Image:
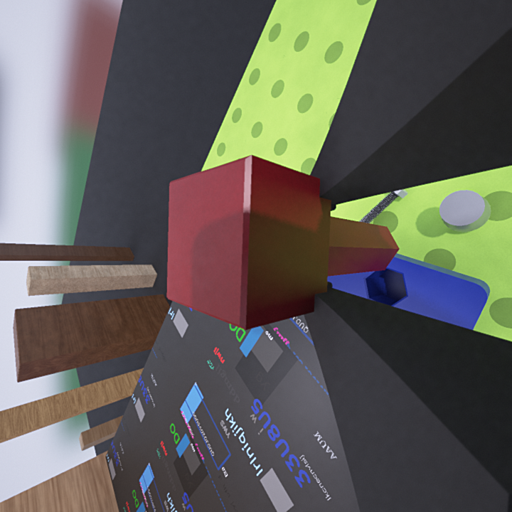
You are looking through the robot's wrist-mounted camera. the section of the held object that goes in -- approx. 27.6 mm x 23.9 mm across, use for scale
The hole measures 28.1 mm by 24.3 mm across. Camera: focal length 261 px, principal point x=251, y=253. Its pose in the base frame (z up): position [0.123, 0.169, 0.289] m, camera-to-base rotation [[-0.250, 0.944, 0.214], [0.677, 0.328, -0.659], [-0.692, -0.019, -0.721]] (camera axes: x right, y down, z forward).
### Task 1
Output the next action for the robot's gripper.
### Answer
Tilt the held object's rear end 3° toward the viewer, pivoting on its tip. Roll it 16° clockwise, as seen from its rear end. Move the held object 24 mm toward the bottom of the picture and 8 mm away from the viewer. Then guide it straight in.
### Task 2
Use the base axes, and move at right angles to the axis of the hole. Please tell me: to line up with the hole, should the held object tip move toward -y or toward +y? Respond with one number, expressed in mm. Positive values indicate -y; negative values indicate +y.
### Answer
-3
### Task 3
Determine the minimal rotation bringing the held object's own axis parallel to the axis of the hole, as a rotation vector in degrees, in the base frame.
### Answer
[-3, -2, 0]
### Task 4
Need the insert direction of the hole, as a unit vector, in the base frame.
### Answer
[0.00, 0.00, -1.00]
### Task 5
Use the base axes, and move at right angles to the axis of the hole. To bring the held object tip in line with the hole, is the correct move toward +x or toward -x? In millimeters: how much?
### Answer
26 mm +x
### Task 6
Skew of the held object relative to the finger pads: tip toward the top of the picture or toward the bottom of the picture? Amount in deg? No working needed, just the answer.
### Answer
0°
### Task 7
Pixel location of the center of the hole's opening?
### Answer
x=384, y=286
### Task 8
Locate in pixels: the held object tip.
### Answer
x=374, y=248
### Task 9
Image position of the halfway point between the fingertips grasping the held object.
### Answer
x=299, y=245
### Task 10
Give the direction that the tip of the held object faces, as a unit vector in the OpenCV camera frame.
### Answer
[0.73, 0.00, 0.68]
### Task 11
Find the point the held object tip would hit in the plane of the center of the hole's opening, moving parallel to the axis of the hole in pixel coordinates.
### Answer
x=393, y=249
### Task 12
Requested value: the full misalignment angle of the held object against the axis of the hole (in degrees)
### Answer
3
